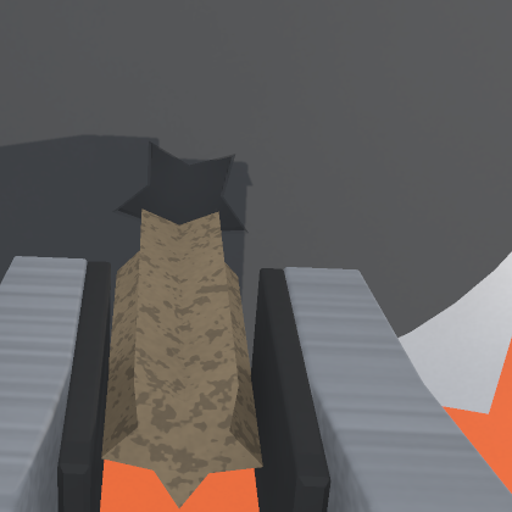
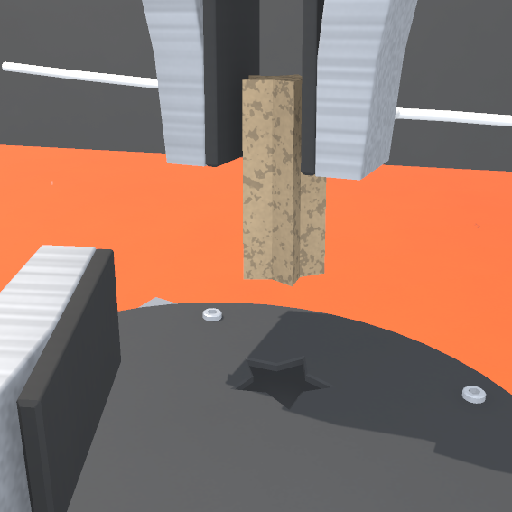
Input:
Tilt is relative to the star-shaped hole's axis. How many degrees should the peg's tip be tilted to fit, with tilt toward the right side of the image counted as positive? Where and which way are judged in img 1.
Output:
4°
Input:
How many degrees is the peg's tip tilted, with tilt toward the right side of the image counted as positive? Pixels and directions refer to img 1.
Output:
-4°
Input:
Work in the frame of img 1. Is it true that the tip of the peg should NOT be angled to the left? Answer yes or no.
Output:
yes
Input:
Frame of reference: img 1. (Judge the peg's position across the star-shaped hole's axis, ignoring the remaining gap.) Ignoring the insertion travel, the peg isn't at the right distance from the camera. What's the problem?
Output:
It's too close to the camera.
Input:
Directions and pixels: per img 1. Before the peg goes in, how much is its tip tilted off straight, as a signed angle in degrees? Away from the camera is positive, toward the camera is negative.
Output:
-2°
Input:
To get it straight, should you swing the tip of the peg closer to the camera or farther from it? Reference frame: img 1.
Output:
farther
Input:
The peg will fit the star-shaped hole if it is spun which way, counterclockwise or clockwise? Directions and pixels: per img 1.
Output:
clockwise
